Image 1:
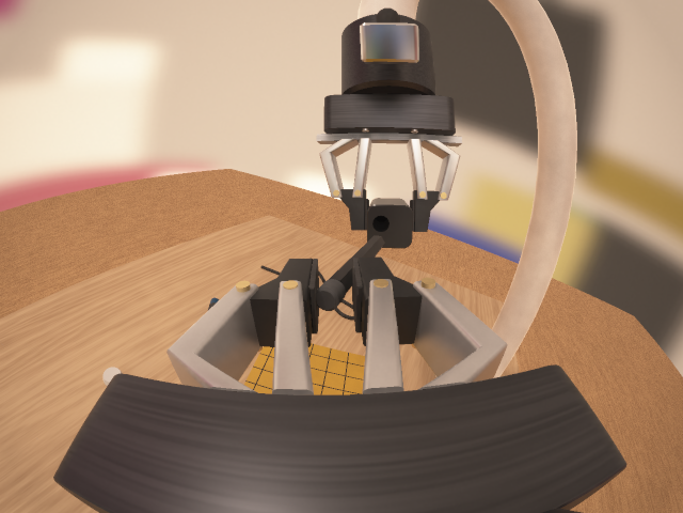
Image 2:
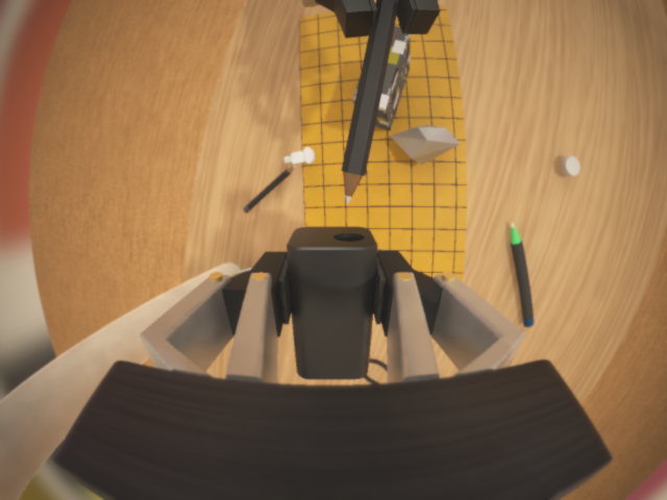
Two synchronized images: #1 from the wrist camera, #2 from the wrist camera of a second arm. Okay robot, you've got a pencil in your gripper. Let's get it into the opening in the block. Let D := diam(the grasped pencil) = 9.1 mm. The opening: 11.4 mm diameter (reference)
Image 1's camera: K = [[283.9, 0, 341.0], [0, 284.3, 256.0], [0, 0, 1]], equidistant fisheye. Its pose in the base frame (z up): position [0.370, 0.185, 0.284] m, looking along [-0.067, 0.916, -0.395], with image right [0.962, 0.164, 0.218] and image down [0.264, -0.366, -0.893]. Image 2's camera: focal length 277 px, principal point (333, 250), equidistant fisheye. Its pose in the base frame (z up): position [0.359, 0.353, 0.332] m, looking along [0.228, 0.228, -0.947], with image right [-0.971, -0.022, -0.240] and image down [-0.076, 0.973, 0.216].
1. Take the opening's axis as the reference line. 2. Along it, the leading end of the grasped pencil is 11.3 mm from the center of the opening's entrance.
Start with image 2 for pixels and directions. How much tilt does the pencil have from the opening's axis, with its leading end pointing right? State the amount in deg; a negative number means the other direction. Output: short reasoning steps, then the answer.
Leading end at (346, 203)
50 mm back along its center line: (372, 77)
If it were straight, that would be at (347, 73)
The difference has a component of 25.3 px right
At about 2.69 px/mm, that's 25.3 / 2.69 = 9.4 mm
Its back end leans asin(9.4 / 50) = 11° that way, so its leading end points left
Answer: -11
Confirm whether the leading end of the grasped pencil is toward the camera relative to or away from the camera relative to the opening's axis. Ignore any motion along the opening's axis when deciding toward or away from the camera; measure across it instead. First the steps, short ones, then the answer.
Leading end at (346, 203), opening at (348, 237)
Gap along the axis ≈ 11.3 mm
Pushed straight in, it lands at (346, 232)
Its miss has a component of 5.0 px away from the camera
Scale that way ≈ 0.69 px/mm
Offset = 5.0 / 0.69 = 7.2 mm
Answer: away
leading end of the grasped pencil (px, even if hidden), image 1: (381, 238)
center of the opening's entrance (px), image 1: (380, 223)
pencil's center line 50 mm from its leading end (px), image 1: (360, 261)
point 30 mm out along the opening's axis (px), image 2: (349, 153)
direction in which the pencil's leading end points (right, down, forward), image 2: [-0.19, 0.94, 0.30]
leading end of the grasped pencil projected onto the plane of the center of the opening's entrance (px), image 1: (381, 234)
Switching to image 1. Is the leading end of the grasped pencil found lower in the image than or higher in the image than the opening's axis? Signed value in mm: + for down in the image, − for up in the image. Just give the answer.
+7.3
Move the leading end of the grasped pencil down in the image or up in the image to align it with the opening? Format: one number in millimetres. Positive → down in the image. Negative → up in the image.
-7.3
